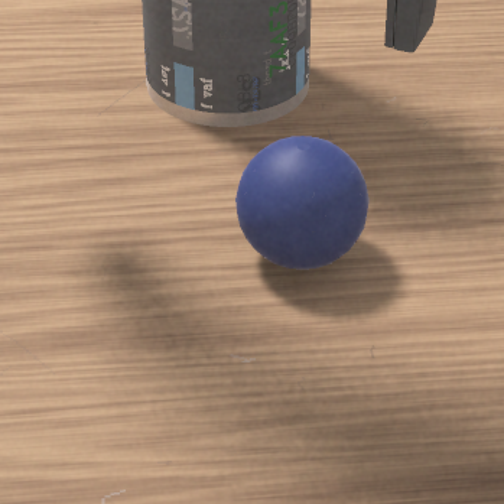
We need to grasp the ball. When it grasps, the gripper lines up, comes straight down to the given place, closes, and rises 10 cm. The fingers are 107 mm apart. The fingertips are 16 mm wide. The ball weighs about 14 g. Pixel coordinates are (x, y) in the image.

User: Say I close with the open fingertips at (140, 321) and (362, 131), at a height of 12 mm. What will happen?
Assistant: It's held firmly, and lifts cleanly.
